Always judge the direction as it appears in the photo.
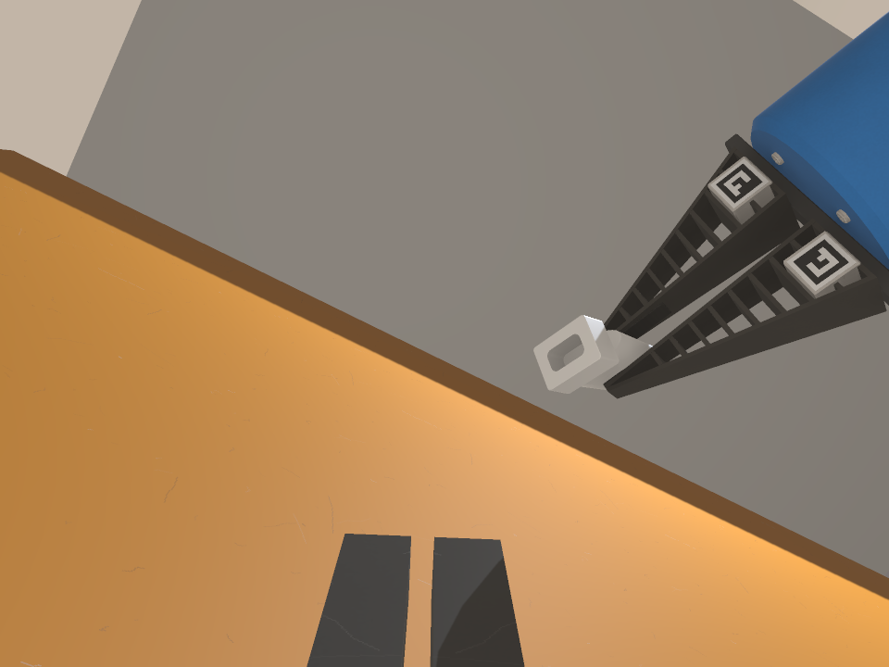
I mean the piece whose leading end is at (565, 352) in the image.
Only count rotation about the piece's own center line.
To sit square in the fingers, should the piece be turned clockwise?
no
